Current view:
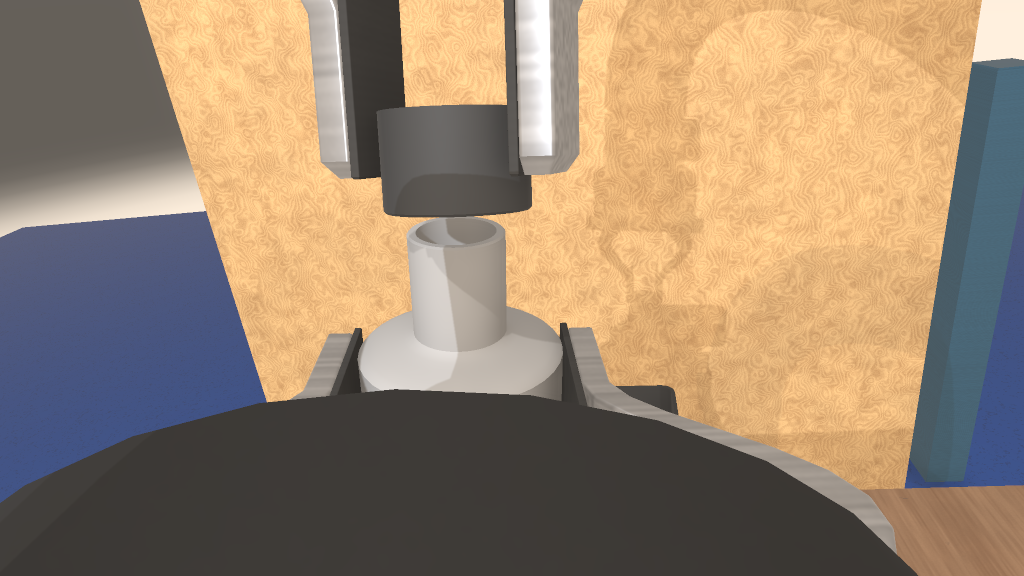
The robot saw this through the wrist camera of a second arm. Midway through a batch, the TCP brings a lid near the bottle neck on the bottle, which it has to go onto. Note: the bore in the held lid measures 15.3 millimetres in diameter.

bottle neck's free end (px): [456, 230]
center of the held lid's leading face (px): [458, 210]
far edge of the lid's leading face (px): [458, 204]
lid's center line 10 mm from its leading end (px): [454, 125]
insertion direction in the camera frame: [0.01, 0.91, 0.41]
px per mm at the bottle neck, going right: 6.8
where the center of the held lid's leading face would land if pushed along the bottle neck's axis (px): [461, 270]
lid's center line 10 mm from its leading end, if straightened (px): [455, 126]
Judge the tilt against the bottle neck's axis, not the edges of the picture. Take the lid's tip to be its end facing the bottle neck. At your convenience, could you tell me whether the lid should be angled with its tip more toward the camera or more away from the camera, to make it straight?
Away
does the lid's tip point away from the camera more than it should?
no
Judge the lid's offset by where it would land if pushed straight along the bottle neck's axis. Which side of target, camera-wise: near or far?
Near.
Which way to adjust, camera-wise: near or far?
Far.
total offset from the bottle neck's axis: 15 mm
